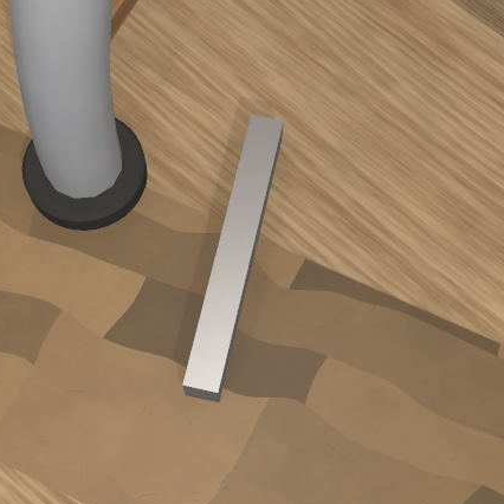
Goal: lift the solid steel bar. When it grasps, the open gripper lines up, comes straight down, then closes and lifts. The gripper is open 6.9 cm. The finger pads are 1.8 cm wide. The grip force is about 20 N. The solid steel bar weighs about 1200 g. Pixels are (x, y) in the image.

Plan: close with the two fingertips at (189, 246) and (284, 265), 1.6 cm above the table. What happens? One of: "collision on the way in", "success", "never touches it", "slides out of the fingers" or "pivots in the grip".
success
